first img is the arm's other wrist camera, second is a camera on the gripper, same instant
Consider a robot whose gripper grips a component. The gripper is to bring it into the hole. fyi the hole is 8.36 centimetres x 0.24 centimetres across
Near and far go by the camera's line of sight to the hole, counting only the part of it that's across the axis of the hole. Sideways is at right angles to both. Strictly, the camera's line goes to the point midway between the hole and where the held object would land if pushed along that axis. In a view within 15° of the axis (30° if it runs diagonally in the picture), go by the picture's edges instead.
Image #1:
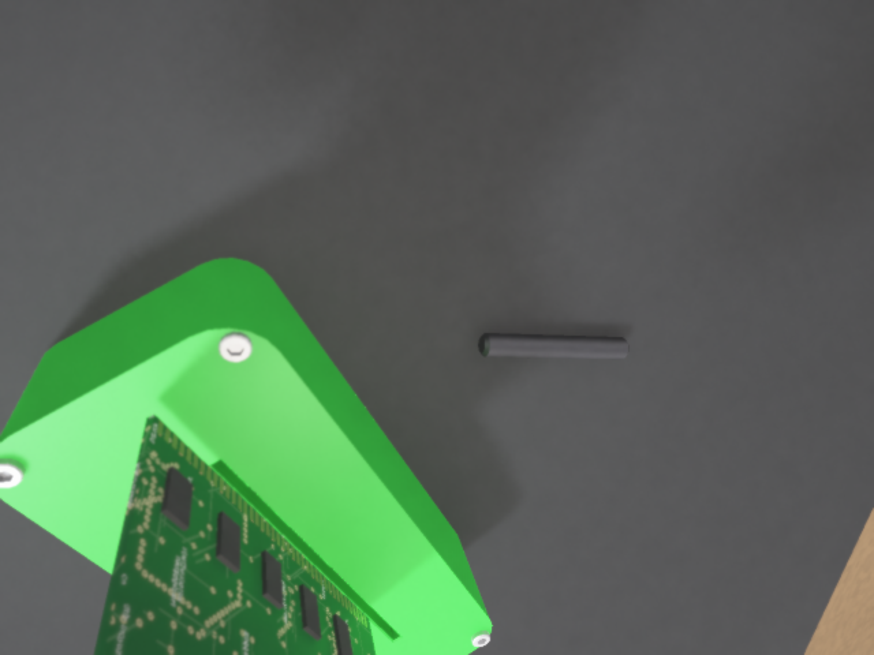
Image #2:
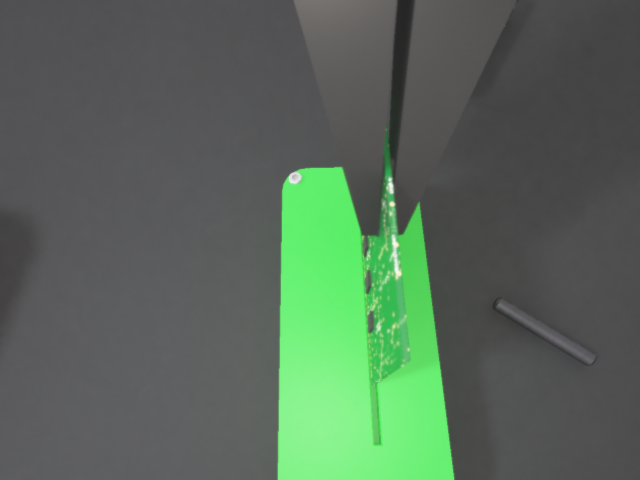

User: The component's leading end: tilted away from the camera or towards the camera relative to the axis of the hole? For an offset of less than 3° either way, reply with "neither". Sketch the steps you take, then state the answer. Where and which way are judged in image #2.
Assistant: Leading end at (366, 272)
50 mm back along its center line: (383, 215)
If it were straight, that would be at (382, 215)
The difference has a component of 0.3 px away from the camera
At about 3.18 px/mm, that's 0.3 / 3.18 = 0.1 mm
Its rear end leans asin(0.1 / 50) = 0° that way
Final answer: neither
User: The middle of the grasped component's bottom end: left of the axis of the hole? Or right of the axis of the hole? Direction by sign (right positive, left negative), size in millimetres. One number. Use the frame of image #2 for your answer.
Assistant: -7.6
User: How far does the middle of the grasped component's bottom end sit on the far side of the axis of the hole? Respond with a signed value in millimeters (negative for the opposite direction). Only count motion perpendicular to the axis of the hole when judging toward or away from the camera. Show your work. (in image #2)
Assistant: Image #2: leading end at (366, 272), hole at (369, 321)
Image #1: leading end at (278, 535), hole at (321, 566)
Let g be the gap along the axis, d the offset away from image #2's camera, and s the offset to the right in image #2
s ≈ -7.6 mm
In image #2 it looks 16.3 mm out along the axis: 0.24 g + 0.97 d + 0.09 s = 16.3
In image #1 it looks -8.1 mm out along the axis: 0.79 g - 0.62 d - 0.03 s = -8.1
Solving: g = 2.7 mm, d = 16.8 mm
Final answer: 16.8
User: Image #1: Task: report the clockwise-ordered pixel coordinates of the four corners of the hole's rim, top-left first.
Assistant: (213, 469), (224, 464), (399, 635), (391, 639)
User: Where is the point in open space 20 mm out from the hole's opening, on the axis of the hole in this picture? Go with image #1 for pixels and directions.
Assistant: (332, 644)
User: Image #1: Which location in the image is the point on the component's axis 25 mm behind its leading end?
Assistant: (284, 643)
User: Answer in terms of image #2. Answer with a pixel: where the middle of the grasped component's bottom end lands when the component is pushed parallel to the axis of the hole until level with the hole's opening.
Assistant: (365, 274)
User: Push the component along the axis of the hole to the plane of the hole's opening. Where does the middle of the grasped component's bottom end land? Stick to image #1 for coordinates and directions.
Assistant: (277, 526)
